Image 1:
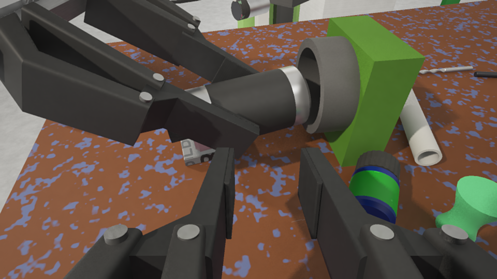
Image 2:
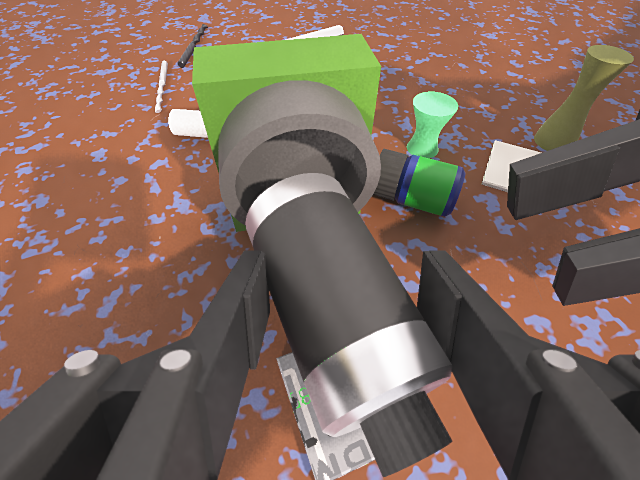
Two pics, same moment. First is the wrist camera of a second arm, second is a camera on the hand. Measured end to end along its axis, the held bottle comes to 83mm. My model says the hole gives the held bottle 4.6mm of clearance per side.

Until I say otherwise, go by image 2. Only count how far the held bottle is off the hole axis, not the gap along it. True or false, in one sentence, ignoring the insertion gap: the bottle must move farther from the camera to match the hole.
False, it must not move farther from the camera.

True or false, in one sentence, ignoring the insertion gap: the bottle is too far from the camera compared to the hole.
True, it is too far from the camera.

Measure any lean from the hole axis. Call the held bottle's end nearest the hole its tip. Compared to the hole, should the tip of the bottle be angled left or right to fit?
Right.

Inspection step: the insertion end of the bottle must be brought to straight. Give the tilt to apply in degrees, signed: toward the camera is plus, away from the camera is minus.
-4°

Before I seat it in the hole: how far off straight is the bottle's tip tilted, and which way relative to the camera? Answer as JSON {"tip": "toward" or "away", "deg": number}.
{"tip": "toward", "deg": 4}
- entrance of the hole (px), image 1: (307, 87)
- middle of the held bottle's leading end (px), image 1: (298, 94)
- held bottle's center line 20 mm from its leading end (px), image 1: (268, 102)
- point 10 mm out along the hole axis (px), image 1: (290, 88)
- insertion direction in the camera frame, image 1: [0.99, -0.09, 0.08]
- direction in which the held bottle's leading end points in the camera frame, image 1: [0.94, -0.26, 0.19]
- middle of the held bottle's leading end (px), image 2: (294, 209)
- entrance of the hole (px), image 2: (302, 186)
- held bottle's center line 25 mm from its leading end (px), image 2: (322, 264)
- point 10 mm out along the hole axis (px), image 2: (307, 206)
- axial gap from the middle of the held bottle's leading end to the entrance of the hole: 4 mm
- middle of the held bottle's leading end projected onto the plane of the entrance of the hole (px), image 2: (293, 201)
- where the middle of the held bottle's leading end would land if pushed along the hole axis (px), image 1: (303, 94)

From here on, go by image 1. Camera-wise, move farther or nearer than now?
Nearer
